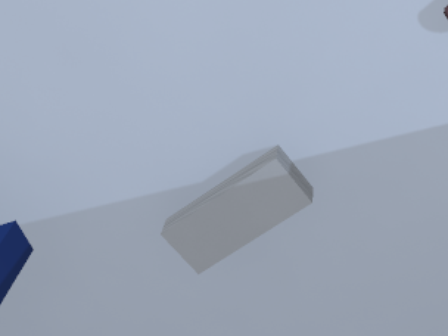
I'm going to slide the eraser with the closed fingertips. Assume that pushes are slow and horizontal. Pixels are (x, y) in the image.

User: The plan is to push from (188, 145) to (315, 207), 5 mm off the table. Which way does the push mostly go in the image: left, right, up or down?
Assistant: right

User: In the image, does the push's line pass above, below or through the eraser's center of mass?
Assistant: Above it

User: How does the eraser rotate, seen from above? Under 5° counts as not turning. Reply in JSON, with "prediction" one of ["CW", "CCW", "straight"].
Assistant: {"prediction": "CW"}
